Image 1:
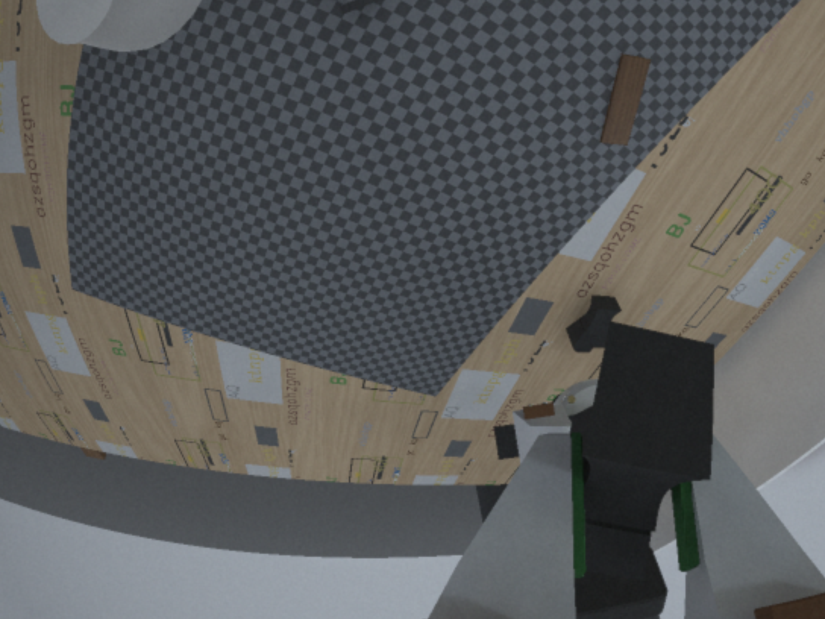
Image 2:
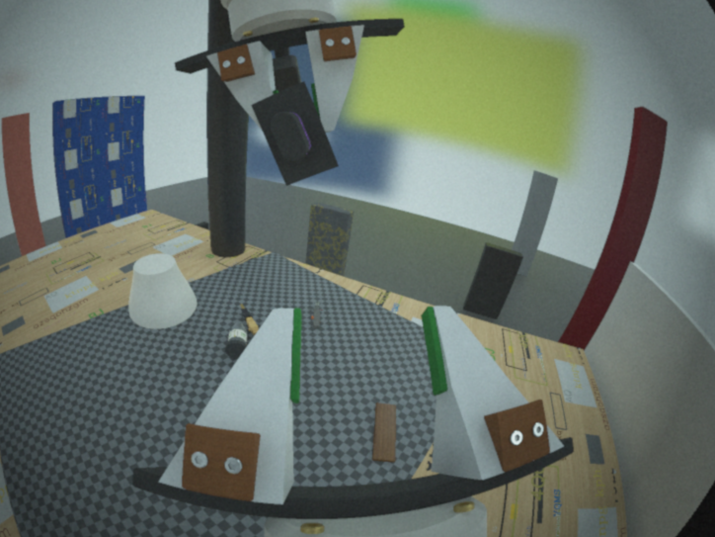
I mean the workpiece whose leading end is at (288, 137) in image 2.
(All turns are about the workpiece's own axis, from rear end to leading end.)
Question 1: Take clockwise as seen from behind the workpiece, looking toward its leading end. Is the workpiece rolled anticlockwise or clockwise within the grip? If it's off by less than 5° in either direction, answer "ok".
clockwise

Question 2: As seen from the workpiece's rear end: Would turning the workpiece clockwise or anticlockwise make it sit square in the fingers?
anticlockwise

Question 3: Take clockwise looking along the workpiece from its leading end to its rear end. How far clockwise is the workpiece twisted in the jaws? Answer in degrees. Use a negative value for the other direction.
-13
